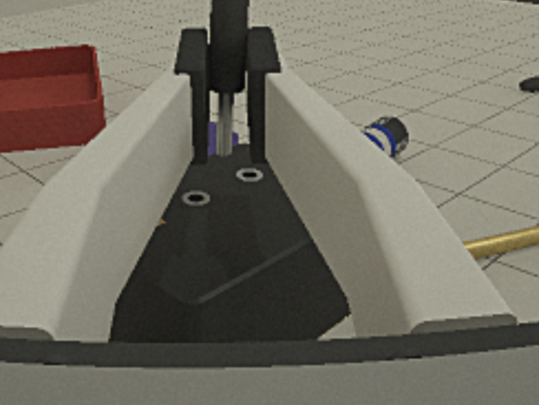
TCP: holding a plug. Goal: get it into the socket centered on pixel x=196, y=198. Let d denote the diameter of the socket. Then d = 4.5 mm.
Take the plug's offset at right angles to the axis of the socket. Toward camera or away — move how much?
2 mm away from the camera.

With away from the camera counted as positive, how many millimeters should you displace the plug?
2 mm

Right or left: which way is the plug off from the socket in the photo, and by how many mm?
Right, 7 mm
